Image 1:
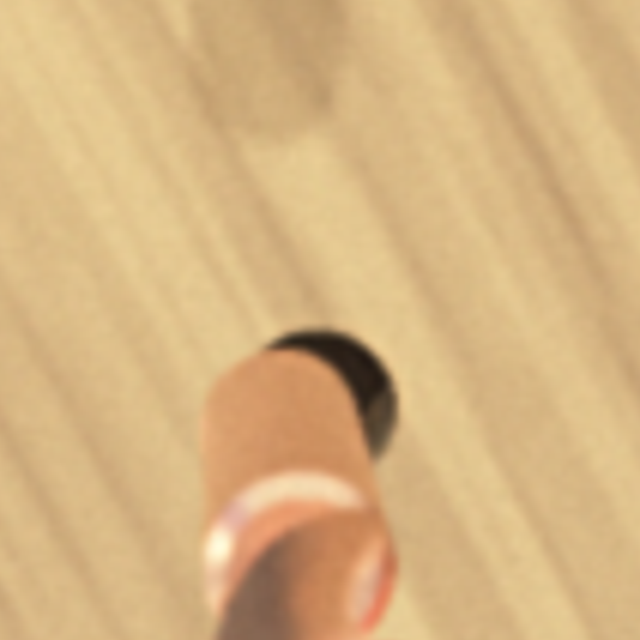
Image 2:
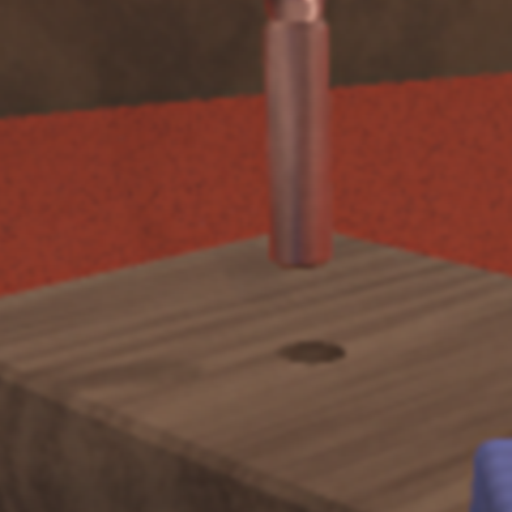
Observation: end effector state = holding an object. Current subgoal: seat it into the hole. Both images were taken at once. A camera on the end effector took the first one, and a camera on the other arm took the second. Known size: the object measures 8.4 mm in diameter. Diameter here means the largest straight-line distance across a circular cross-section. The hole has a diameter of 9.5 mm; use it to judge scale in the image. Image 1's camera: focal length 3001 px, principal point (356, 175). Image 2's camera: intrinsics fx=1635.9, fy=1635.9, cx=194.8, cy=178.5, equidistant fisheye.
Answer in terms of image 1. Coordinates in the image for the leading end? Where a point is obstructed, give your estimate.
(278, 424)
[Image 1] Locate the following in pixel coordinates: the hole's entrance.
(316, 408)
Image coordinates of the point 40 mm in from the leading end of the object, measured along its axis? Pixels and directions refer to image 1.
(310, 625)
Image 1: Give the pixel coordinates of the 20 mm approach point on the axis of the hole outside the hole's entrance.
(311, 489)
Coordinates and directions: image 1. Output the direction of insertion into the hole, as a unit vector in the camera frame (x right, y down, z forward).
[0.00, -0.13, 0.99]
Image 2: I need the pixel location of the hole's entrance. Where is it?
(310, 352)
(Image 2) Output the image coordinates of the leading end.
(301, 263)
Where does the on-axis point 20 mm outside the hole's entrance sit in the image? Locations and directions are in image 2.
(311, 206)
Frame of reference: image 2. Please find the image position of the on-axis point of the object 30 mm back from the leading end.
(295, 32)
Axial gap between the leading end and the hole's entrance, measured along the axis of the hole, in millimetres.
13.0 mm
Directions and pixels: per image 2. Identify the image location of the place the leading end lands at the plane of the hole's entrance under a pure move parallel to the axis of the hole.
(301, 358)
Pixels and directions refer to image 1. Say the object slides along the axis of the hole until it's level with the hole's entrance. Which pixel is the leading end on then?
(283, 376)
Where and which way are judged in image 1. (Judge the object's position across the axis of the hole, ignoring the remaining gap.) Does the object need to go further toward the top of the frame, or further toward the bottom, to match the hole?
Further toward the bottom
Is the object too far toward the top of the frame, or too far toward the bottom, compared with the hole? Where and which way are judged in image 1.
Too far toward the top
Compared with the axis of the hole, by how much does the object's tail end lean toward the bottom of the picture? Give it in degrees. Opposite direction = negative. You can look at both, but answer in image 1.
-1
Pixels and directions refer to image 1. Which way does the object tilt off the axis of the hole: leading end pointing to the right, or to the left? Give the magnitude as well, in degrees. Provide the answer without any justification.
Left, 3 degrees
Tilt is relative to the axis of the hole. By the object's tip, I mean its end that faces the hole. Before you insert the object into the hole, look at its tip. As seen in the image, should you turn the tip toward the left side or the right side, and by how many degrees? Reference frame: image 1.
The right side, 3 degrees
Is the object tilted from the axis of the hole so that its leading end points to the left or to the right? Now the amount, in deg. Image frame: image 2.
Right, 1 degree
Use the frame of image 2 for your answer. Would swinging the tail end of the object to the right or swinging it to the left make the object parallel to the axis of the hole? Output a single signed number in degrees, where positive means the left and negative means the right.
-1
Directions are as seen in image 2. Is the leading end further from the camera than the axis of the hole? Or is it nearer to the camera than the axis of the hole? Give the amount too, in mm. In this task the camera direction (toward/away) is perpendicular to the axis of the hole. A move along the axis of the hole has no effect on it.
Nearer, 2.4 mm
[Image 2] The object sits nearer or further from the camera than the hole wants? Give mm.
Nearer, 2.4 mm.
